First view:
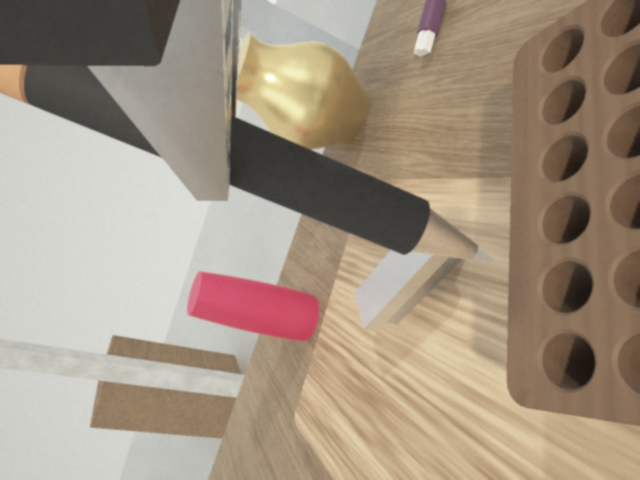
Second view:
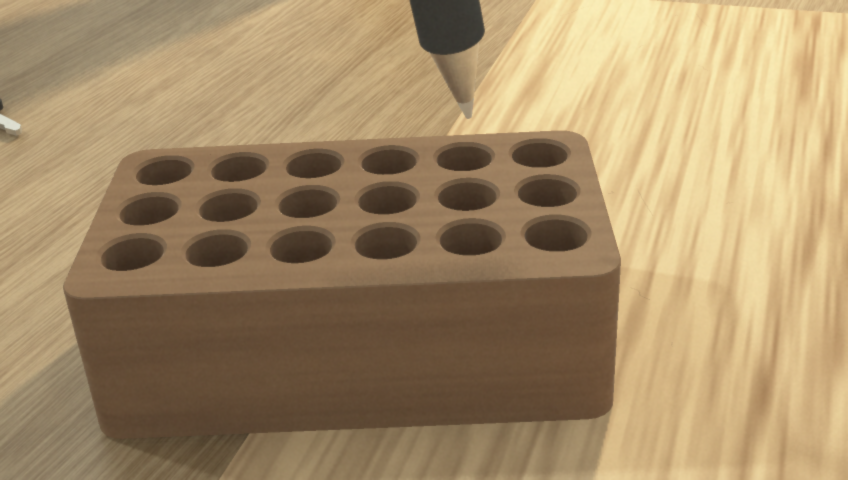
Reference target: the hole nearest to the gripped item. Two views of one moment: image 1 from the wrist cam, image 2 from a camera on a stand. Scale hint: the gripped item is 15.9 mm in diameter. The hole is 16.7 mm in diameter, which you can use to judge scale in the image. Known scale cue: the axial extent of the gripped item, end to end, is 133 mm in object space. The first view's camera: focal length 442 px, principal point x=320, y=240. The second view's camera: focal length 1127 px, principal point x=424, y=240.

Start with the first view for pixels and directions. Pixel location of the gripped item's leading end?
x=491, y=259
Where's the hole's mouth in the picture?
x=564, y=286
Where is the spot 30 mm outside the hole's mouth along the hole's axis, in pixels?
x=496, y=262
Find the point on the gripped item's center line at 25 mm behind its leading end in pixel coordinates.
x=412, y=226
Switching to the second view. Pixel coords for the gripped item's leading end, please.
x=468, y=116
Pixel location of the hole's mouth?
x=470, y=236
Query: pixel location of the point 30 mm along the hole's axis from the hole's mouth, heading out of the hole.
x=467, y=135
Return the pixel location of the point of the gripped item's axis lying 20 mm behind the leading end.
x=455, y=51
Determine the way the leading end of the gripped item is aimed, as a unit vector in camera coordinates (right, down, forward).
[0.19, 0.71, 0.68]
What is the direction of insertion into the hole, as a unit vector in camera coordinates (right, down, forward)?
[0.05, 0.84, 0.53]
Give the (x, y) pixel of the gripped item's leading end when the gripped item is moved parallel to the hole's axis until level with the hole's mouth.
x=472, y=232
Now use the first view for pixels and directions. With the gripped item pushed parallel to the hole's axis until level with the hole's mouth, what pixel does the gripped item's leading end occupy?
x=569, y=286
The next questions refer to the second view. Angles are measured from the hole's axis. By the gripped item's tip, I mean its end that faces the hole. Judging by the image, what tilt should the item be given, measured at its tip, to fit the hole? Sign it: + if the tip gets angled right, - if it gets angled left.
-8°
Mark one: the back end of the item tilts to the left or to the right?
left
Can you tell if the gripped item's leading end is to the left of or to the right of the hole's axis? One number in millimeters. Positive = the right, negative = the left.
0
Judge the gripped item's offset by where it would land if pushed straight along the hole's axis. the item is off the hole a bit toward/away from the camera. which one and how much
away, 2 mm
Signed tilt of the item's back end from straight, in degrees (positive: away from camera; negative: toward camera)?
-11°
